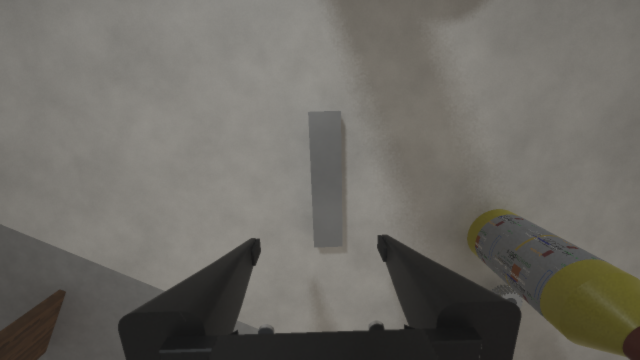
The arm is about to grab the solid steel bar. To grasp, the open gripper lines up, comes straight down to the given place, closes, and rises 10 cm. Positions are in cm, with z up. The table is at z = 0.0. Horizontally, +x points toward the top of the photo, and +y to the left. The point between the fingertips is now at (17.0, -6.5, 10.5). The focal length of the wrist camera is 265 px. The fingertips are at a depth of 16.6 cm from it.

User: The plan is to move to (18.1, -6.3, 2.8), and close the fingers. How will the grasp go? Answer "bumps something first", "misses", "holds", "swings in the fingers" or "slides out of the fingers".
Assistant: misses

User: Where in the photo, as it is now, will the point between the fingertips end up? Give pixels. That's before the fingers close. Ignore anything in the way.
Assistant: (315, 190)

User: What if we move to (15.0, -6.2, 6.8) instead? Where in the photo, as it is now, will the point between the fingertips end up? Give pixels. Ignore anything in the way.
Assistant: (313, 243)

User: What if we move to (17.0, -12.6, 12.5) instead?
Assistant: (427, 258)
